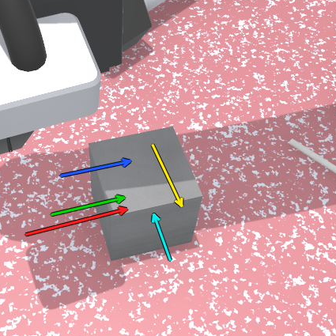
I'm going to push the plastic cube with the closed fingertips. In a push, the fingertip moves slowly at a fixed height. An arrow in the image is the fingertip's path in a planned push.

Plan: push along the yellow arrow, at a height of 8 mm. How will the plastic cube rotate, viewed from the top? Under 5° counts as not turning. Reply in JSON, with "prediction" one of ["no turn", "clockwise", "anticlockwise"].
{"prediction": "clockwise"}

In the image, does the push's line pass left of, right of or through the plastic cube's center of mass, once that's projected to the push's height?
Right of it

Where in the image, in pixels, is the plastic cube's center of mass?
[141, 194]

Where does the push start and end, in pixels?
From [152, 145] to [181, 205]
